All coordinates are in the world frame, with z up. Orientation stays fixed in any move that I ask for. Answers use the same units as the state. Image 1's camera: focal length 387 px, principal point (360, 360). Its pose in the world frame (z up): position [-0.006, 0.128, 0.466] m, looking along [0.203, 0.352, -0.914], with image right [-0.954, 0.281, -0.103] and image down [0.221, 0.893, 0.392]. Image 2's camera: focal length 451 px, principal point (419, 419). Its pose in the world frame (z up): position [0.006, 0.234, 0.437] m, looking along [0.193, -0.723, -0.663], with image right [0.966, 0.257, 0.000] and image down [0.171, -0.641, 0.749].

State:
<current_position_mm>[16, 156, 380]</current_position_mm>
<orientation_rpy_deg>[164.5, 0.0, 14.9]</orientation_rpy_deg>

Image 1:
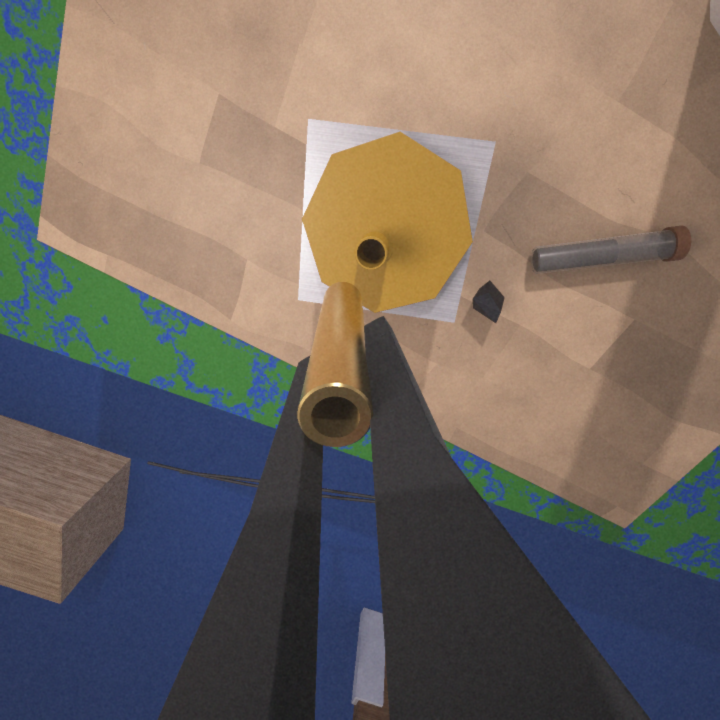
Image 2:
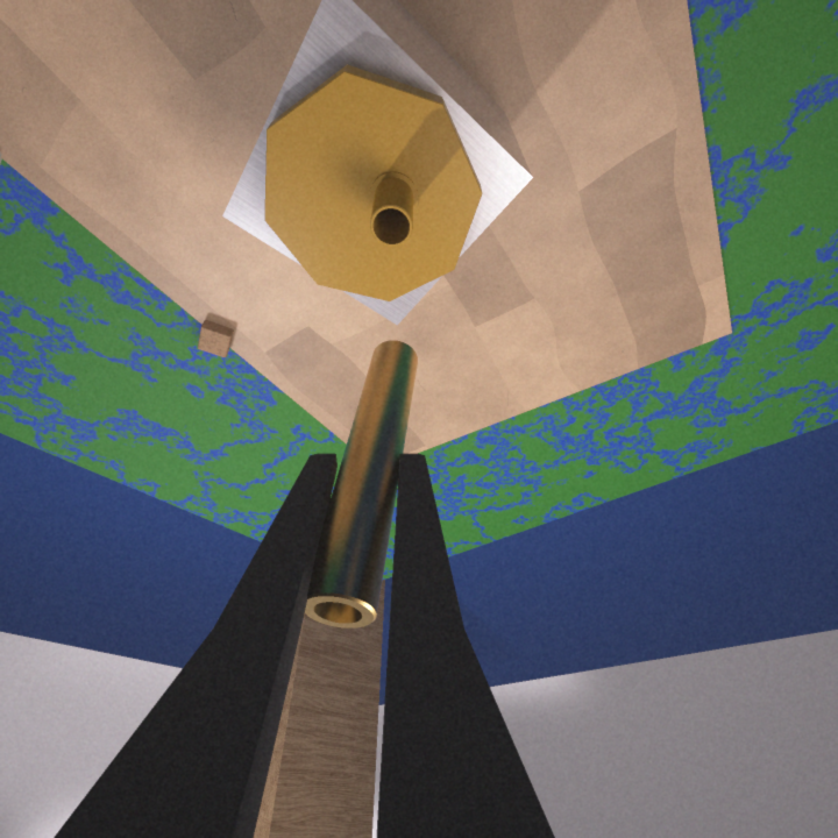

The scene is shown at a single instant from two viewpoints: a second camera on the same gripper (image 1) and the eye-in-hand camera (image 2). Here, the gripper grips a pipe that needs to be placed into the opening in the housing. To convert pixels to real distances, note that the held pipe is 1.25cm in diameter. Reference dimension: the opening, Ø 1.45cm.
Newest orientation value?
[164.5, 0.0, 14.9]
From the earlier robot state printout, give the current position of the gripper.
[16, 156, 380]
